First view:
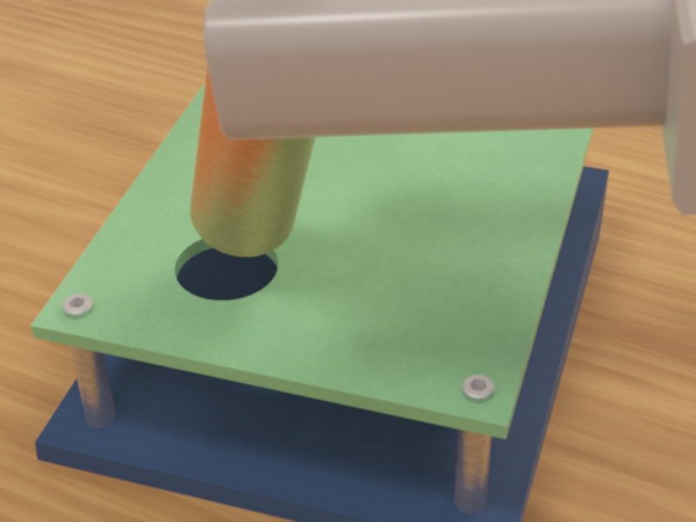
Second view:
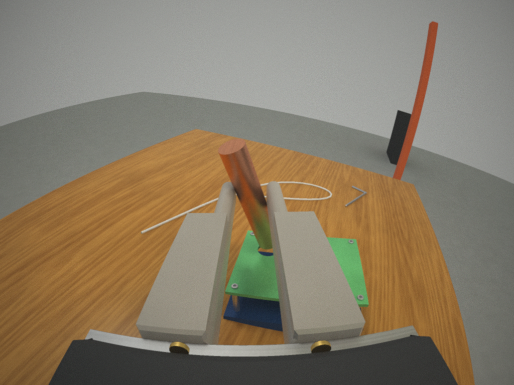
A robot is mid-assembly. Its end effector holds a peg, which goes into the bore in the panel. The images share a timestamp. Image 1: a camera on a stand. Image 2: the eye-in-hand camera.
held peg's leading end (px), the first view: (242, 212)
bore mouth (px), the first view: (226, 265)
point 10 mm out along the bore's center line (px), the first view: (221, 218)
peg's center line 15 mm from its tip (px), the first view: (253, 155)
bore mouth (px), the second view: (268, 249)
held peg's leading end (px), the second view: (268, 240)
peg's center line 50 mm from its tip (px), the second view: (249, 193)
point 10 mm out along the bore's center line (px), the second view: (268, 239)
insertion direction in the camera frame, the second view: [0.01, 0.90, 0.44]
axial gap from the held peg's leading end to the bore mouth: 11 mm
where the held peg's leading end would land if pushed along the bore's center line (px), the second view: (268, 252)
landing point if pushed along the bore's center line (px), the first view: (247, 266)
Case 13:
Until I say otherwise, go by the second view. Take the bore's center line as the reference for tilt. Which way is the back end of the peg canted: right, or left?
It's canted left.
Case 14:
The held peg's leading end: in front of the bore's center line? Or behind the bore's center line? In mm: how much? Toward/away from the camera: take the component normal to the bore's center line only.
in front, 3 mm
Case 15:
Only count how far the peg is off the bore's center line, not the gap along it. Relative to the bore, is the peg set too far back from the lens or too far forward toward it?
Too far forward toward the lens, 3 mm.
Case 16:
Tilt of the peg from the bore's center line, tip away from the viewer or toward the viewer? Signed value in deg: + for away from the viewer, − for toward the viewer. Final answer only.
14
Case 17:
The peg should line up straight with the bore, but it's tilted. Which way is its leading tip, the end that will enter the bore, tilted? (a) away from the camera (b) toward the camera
a
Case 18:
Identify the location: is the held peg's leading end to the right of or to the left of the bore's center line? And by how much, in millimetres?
0 mm
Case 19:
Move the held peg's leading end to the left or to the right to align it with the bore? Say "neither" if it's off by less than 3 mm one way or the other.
neither
